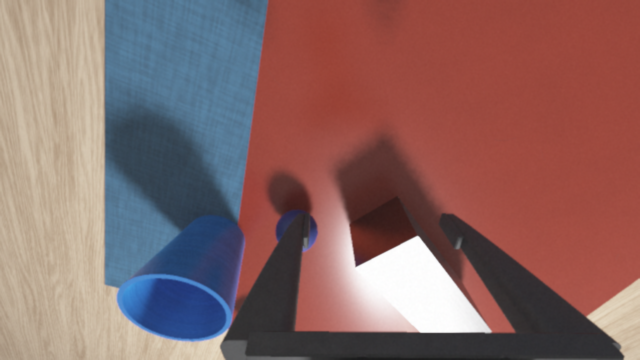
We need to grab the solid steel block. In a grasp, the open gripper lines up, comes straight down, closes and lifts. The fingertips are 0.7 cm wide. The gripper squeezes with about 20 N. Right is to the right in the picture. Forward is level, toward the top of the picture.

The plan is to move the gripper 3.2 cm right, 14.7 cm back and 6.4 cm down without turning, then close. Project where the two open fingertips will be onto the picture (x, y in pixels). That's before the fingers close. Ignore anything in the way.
(346, 292) and (410, 292)

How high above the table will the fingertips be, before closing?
1.1 cm

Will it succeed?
No.
